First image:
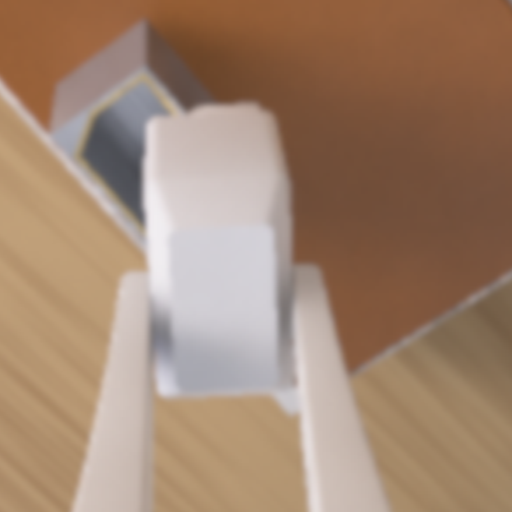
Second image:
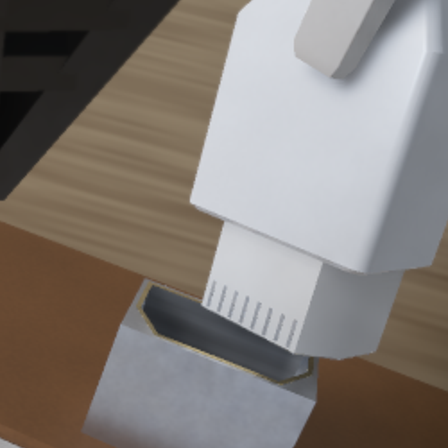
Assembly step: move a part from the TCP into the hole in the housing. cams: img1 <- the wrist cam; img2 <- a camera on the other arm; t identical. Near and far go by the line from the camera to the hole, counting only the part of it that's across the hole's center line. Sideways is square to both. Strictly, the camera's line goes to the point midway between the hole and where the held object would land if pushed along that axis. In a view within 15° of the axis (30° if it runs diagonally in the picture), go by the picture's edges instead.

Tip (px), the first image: [212, 182]
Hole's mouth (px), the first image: [154, 168]
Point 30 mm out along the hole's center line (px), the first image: [152, 287]
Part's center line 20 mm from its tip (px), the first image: [217, 237]
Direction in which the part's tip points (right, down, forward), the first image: [-0.01, -0.38, 0.92]
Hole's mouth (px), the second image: [223, 334]
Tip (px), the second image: [276, 324]
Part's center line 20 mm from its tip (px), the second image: [323, 170]
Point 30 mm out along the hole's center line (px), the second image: [323, 103]
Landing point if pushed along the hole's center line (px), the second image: [271, 335]
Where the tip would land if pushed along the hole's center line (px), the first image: [212, 177]

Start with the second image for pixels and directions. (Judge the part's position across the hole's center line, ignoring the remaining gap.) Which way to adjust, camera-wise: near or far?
Near.

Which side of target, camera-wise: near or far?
Far.

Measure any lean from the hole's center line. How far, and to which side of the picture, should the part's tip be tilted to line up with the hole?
6.8° to the left

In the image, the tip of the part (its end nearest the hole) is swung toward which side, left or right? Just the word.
right

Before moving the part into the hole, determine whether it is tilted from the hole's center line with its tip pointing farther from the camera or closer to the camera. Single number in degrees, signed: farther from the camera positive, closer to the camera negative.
-4.7

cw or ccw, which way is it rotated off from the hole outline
cw

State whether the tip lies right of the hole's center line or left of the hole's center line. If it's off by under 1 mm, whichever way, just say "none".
Right

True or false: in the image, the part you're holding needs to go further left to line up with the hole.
True
